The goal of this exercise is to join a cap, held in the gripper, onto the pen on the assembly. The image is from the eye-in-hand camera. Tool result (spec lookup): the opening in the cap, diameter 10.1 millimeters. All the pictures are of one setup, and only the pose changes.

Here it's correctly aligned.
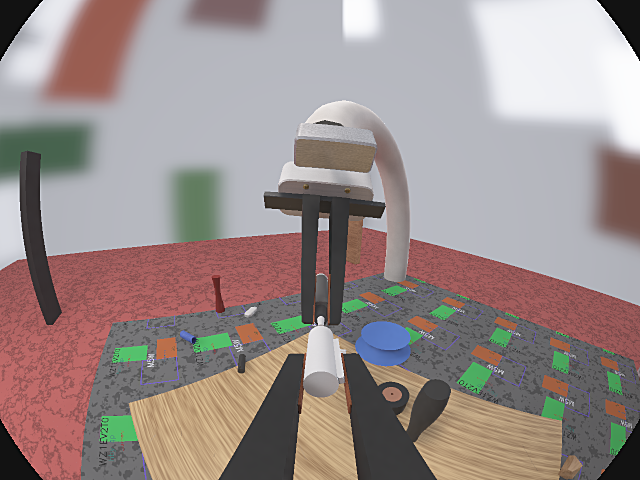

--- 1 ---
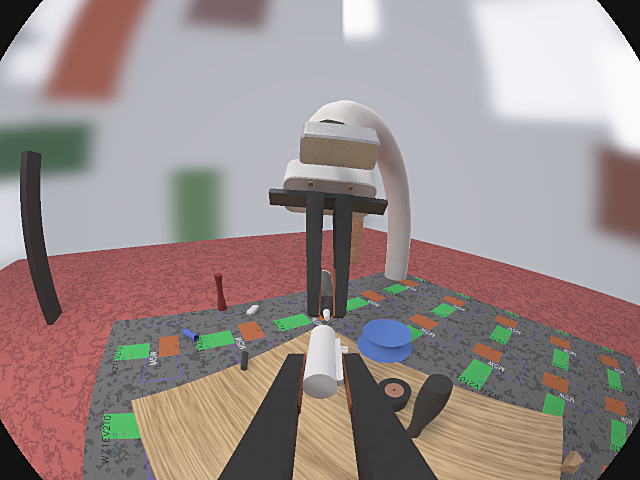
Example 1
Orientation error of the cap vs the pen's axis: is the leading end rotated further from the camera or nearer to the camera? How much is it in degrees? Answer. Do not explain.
2 deg nearer
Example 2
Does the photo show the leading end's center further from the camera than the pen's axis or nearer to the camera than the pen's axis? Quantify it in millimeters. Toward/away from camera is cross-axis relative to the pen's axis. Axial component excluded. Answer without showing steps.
2.4 mm further
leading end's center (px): (323, 335)
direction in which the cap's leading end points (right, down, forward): [0.04, -0.08, 1.00]

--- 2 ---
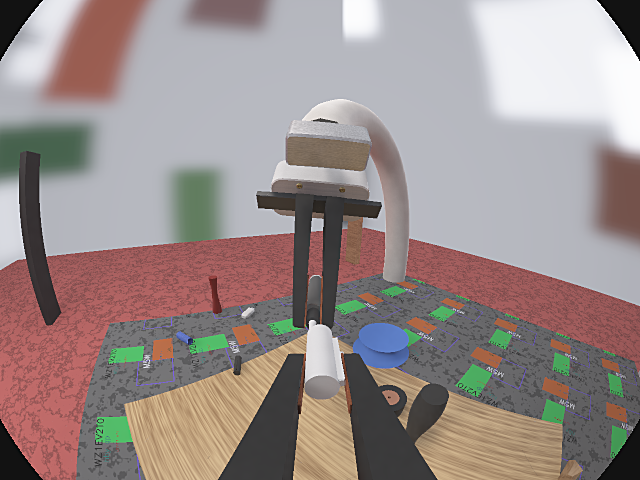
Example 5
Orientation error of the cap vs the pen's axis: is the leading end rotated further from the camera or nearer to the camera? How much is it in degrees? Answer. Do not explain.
3 deg nearer
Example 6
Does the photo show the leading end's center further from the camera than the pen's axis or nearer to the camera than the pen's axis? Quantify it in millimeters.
1.7 mm nearer
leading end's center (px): (319, 334)
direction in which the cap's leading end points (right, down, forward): [-0.02, -0.10, 0.99]

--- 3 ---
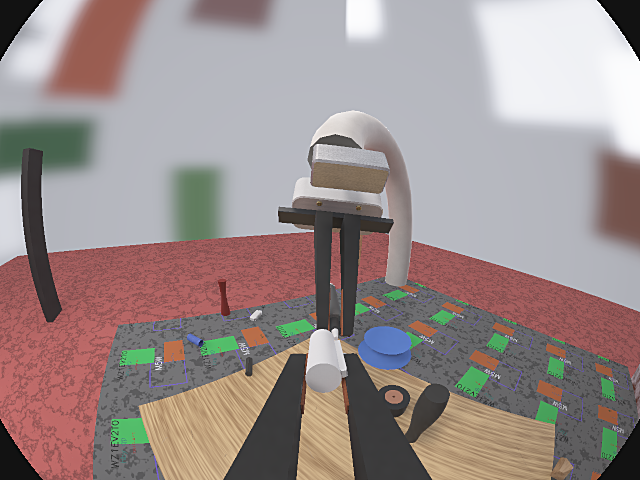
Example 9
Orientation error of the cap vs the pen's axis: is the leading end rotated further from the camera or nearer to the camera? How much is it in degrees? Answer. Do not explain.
7 deg further
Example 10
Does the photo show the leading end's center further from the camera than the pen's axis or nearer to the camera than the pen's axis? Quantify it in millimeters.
11.4 mm nearer
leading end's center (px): (322, 340)
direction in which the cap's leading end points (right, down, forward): [0.00, 0.08, 1.00]

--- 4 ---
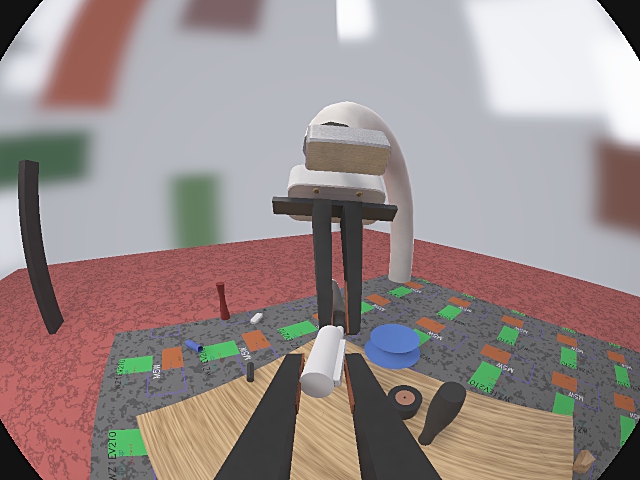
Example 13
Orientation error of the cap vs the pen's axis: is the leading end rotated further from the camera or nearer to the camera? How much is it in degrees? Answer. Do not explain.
1 deg nearer
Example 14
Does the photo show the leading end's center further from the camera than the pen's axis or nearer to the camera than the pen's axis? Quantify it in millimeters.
4.9 mm nearer
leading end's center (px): (330, 336)
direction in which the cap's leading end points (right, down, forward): [0.16, -0.06, 0.98]

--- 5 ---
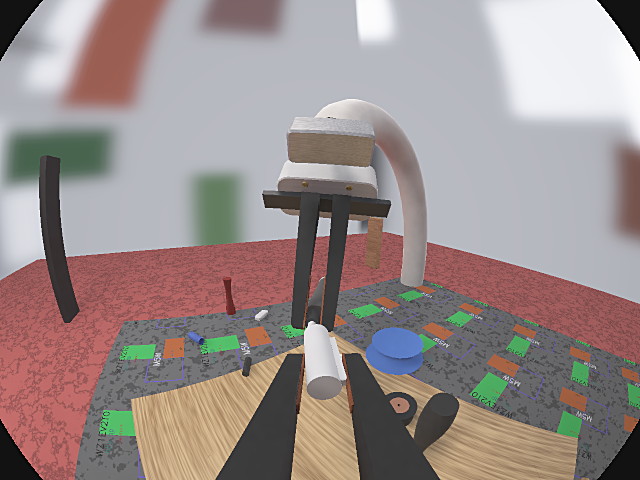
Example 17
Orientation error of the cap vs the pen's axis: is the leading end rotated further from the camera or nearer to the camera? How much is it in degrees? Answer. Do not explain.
2 deg nearer
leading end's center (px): (316, 334)
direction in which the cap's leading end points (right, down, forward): [-0.09, -0.11, 0.99]

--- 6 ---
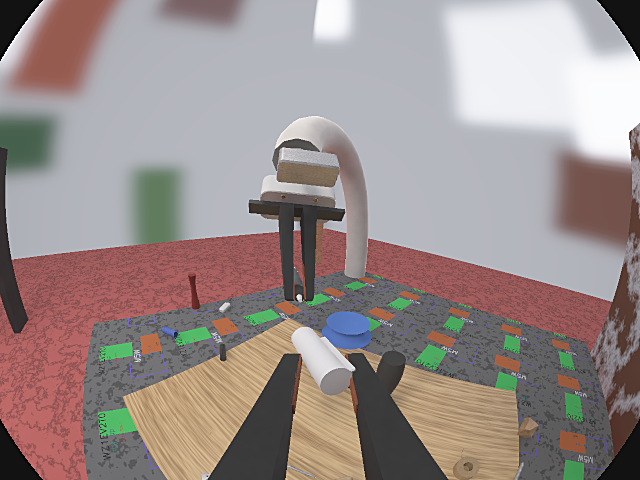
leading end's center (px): (303, 337)
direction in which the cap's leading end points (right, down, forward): [-0.35, -0.03, 0.94]

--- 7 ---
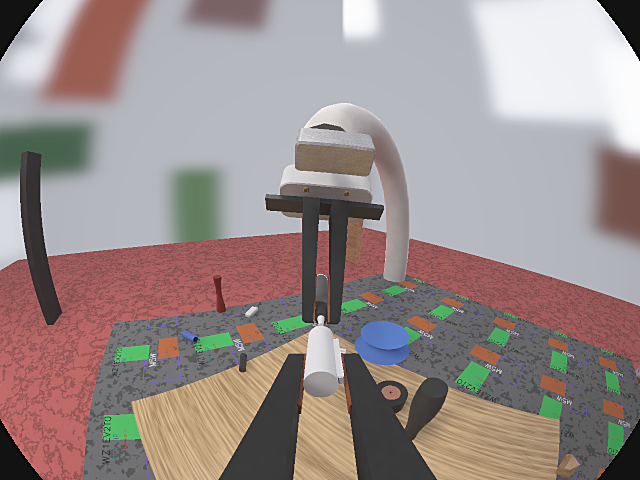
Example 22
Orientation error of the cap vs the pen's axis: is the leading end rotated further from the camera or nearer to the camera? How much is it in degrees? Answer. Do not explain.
0 deg
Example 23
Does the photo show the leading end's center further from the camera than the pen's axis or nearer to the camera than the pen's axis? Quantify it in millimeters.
1.5 mm nearer
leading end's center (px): (320, 336)
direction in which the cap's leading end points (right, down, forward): [0.00, -0.04, 1.00]
